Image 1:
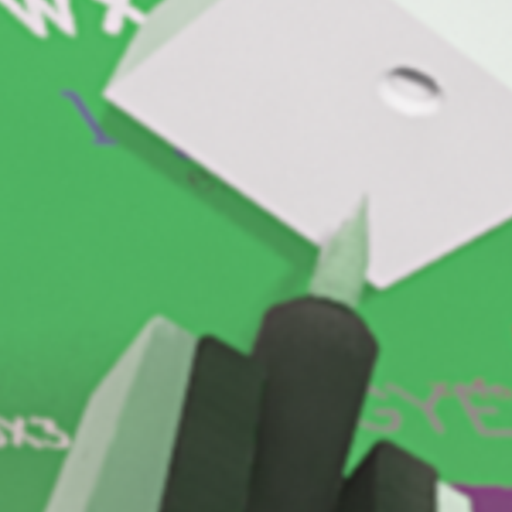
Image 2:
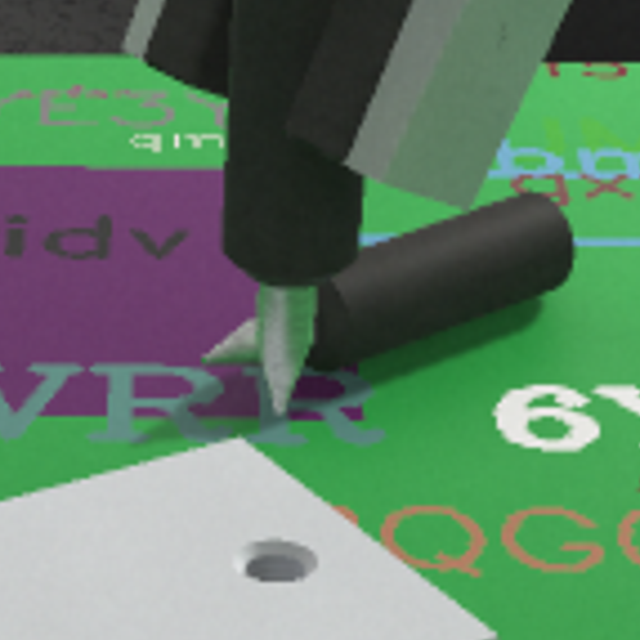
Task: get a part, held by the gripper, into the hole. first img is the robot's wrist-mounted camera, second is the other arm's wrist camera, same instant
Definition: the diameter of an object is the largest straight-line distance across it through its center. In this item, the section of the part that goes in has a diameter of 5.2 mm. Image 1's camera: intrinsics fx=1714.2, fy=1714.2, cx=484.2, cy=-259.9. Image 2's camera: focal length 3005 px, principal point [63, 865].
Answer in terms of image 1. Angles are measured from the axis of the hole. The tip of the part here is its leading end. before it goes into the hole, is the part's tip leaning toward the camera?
yes
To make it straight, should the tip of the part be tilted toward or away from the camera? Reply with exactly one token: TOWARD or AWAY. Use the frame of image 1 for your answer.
AWAY
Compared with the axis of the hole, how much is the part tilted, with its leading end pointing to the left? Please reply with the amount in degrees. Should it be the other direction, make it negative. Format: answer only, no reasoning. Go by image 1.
2
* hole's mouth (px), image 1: [410, 91]
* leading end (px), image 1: [365, 194]
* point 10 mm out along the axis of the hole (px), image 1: [385, 160]
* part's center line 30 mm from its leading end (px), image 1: [280, 461]
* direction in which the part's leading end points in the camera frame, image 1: [0.22, -0.64, 0.74]
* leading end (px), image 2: [279, 412]
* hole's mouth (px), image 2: [275, 561]
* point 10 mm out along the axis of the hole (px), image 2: [280, 467]
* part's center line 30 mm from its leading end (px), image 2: [299, 107]
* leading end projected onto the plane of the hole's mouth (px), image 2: [272, 557]
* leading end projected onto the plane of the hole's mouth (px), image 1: [405, 86]
